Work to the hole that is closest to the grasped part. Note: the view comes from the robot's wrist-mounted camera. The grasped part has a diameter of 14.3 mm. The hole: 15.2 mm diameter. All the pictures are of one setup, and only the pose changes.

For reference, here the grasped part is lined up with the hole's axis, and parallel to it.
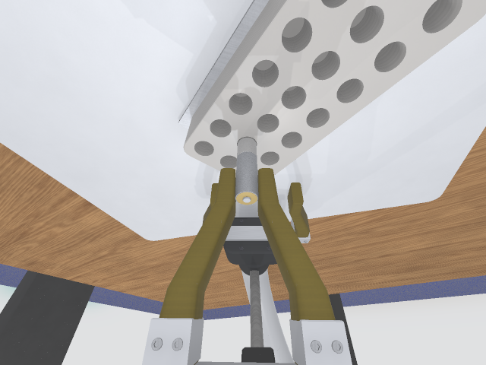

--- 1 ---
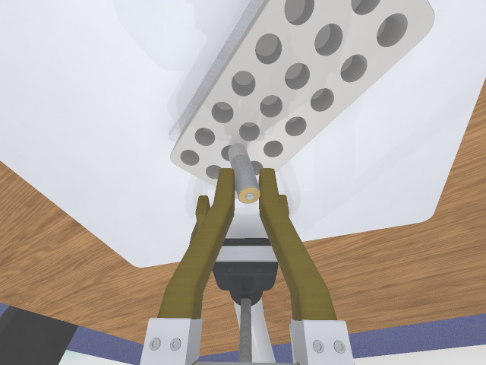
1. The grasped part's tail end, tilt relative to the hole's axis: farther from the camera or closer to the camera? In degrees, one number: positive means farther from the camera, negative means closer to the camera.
-1
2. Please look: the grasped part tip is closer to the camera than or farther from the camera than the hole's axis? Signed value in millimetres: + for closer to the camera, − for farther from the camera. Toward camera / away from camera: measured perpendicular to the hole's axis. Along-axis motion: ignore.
+3.6
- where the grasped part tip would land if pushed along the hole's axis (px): (237, 150)
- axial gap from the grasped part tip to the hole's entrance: 1.3 mm

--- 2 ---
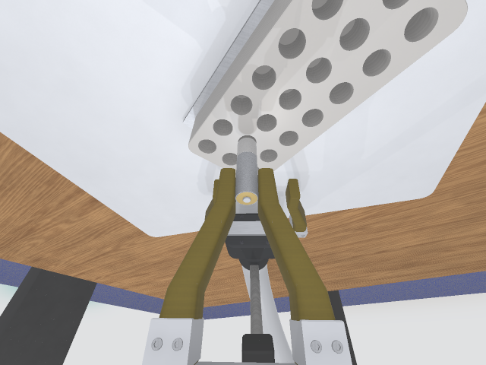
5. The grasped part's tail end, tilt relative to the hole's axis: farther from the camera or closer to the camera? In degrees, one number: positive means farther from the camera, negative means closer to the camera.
0
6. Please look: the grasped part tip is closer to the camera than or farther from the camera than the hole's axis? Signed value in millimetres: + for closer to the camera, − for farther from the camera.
+7.0
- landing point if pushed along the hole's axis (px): (246, 135)
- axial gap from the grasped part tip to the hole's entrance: 10.9 mm

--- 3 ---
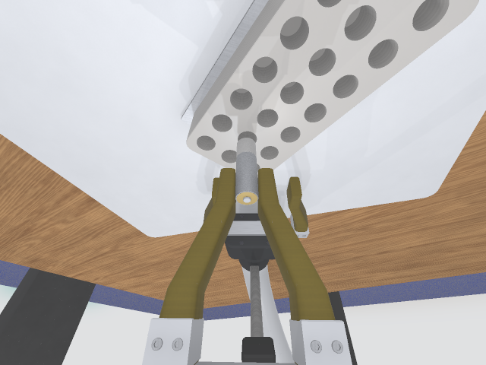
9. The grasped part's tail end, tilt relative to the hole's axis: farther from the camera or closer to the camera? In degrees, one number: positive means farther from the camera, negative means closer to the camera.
0
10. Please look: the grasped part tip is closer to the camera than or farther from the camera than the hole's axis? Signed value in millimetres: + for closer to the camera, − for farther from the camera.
+1.4
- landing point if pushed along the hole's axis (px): (246, 137)
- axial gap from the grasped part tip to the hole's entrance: 8.4 mm
